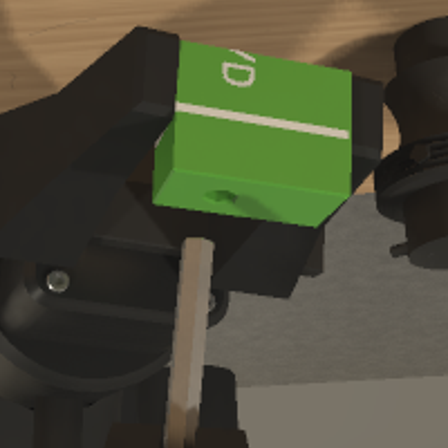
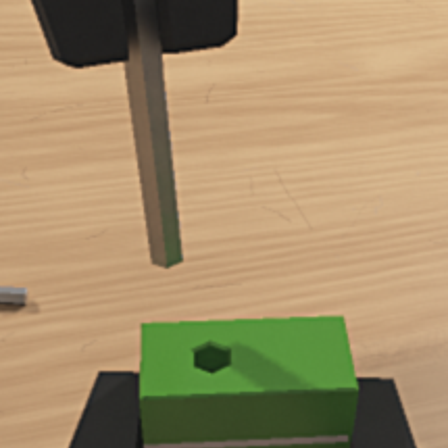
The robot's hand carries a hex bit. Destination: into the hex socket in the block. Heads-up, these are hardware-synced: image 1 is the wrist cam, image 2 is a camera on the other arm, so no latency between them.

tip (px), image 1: (198, 241)
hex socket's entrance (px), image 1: (220, 197)
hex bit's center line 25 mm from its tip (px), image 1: (183, 407)
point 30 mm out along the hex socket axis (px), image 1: (213, 380)
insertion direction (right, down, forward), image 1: [0.04, -0.97, 0.24]
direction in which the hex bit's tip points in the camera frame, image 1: [0.09, -0.97, 0.22]
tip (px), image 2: (167, 258)
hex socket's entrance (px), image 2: (211, 357)
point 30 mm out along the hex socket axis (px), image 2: (207, 178)
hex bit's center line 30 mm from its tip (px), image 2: (143, 58)
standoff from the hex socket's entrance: 11 mm
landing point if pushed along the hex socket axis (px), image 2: (170, 316)
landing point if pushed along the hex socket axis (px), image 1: (201, 172)

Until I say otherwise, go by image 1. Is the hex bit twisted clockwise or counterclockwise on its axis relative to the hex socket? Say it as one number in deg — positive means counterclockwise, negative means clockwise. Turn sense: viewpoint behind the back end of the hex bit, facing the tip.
1

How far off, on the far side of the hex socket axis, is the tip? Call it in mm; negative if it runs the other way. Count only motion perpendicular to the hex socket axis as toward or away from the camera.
-9

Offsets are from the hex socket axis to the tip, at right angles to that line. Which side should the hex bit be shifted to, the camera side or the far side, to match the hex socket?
The far side, 9 mm.

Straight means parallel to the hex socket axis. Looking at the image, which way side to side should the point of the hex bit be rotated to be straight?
Left

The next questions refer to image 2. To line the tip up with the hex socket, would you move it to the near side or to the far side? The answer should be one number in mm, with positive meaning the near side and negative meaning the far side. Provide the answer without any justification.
8

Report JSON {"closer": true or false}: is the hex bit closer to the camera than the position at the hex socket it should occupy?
{"closer": false}
